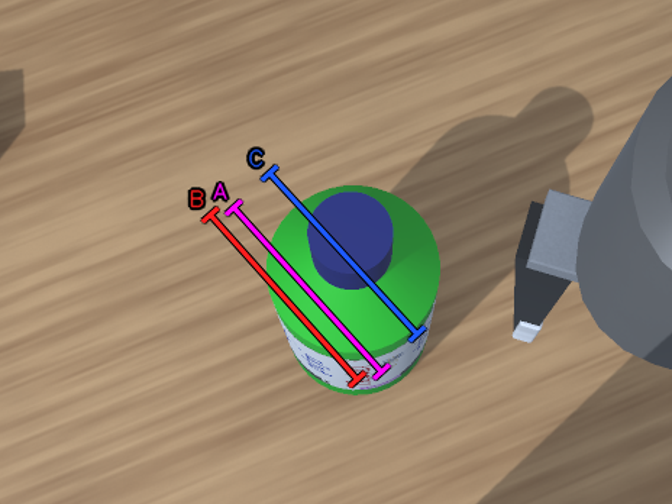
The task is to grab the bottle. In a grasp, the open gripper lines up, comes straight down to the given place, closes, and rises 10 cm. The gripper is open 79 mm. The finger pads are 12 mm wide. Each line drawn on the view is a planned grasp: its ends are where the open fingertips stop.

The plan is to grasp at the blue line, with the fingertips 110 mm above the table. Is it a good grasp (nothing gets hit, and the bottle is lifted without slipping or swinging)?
Yes
